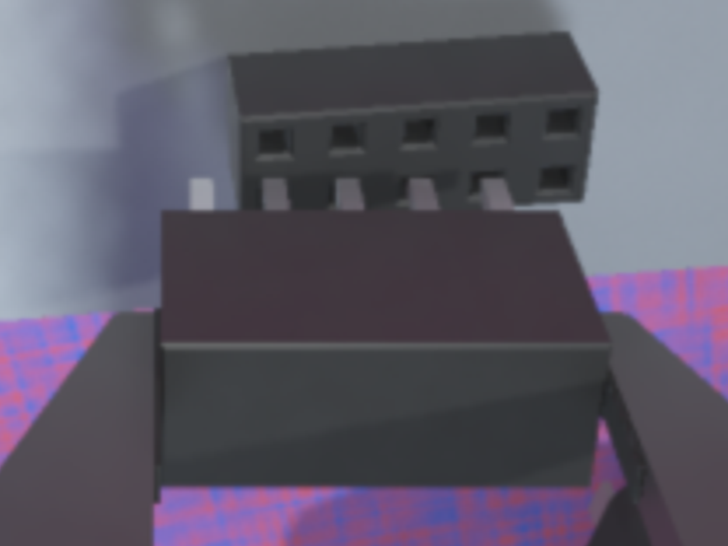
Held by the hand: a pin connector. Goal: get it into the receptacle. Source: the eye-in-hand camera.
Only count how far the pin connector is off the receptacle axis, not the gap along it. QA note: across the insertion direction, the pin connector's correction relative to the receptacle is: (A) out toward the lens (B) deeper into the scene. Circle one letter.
A
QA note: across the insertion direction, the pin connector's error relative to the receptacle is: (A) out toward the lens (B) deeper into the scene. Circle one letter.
B
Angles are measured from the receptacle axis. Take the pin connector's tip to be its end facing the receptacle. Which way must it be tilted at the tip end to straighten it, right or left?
left
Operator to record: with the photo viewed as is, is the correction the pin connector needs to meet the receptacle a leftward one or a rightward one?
Rightward
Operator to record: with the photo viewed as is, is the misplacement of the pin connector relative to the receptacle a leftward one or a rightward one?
Leftward
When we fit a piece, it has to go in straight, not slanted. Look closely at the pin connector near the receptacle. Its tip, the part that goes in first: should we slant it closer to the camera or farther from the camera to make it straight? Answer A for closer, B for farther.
A
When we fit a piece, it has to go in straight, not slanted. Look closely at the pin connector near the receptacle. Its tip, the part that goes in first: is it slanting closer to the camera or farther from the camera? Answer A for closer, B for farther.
B
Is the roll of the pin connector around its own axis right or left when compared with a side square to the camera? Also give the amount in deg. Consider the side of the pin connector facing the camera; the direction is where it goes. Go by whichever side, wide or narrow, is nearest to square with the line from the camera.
Right, 12°
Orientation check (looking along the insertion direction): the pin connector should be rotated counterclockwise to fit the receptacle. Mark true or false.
True
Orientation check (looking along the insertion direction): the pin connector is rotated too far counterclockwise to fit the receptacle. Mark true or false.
False
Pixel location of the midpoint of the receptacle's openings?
(417, 162)
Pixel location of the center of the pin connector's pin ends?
(344, 218)
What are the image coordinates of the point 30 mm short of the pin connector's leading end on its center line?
(376, 389)
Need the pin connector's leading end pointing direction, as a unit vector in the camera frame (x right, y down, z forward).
[0.00, -0.45, 0.89]
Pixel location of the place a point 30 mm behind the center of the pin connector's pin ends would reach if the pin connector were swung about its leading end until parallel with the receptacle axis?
(396, 418)
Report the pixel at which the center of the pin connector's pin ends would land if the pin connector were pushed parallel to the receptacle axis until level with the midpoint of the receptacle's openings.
(340, 201)
